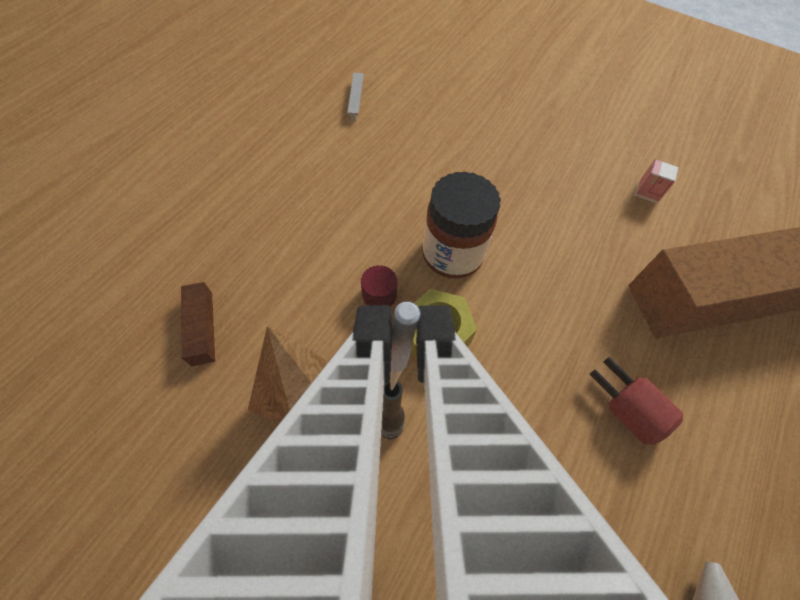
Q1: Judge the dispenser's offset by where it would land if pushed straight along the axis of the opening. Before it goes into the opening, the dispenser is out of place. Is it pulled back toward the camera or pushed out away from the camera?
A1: Pulled back
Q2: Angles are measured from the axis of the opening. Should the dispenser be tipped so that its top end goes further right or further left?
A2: left
